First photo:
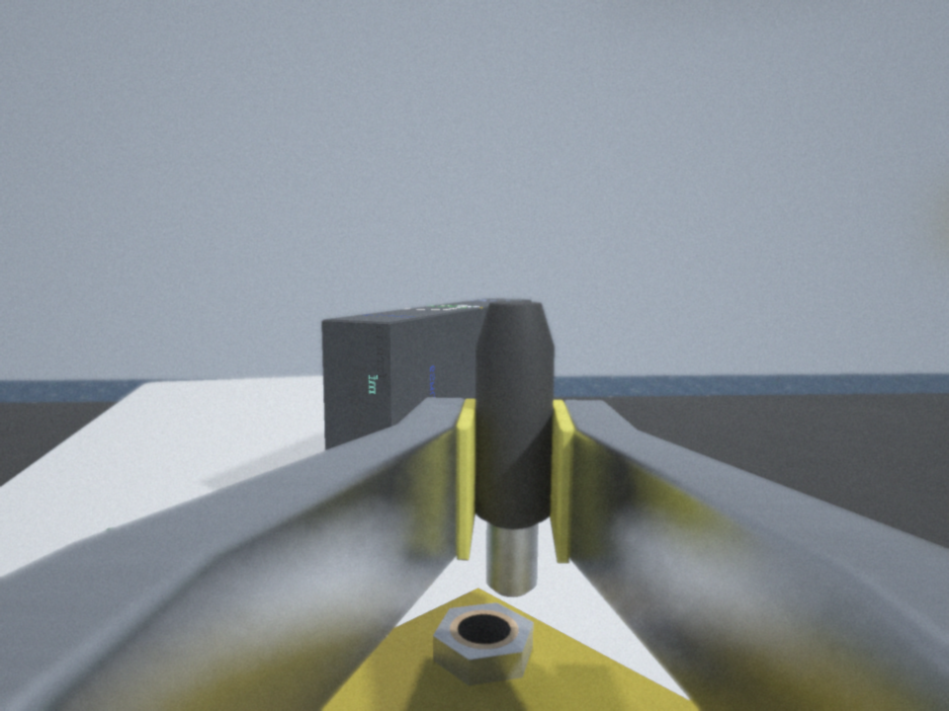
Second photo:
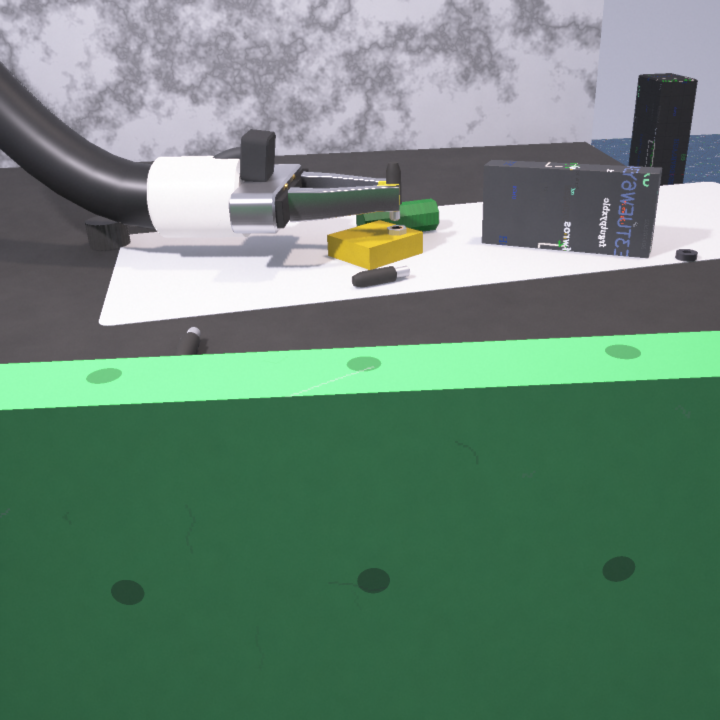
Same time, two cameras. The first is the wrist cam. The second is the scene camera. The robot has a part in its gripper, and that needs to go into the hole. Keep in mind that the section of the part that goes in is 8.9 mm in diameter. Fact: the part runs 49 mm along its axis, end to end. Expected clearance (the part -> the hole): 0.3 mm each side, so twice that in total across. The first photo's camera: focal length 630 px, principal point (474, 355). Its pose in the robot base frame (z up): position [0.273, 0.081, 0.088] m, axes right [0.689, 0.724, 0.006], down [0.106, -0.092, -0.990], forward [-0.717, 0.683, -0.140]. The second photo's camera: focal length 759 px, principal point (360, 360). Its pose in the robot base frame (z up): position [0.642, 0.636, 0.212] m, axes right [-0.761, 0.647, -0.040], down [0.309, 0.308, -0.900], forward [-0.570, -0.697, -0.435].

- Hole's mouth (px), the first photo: (484, 628)
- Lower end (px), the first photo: (511, 588)
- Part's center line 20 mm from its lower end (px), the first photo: (513, 477)
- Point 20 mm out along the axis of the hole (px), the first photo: (485, 521)
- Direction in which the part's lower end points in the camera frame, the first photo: [-0.01, 0.99, 0.15]
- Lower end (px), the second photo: (394, 219)
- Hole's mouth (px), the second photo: (396, 227)
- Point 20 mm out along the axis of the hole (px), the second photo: (396, 205)
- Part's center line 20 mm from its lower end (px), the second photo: (394, 197)
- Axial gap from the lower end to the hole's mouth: 8.4 mm
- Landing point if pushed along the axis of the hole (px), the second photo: (395, 229)
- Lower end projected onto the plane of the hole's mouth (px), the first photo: (510, 633)
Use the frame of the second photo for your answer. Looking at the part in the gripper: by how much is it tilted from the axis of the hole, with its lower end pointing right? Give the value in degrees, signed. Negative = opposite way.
1
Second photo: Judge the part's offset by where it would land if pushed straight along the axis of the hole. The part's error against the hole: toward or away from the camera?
Toward
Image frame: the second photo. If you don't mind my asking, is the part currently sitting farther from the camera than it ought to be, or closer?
closer
